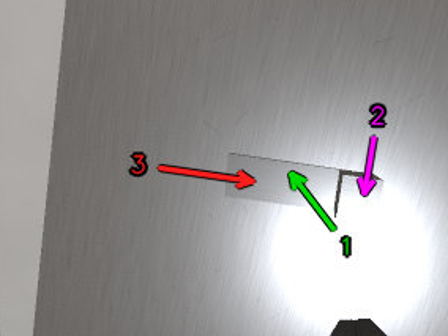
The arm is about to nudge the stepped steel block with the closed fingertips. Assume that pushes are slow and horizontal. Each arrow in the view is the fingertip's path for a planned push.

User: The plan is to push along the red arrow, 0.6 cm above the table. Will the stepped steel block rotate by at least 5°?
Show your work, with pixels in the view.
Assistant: The push goes from (160, 168) to (251, 181).
In the view, it goes mostly right.
The center of mass is at (327, 190).
The push's line passes through the center of mass.
Pushing right, through the center of mass, slides it with almost no turn.
Answer: No
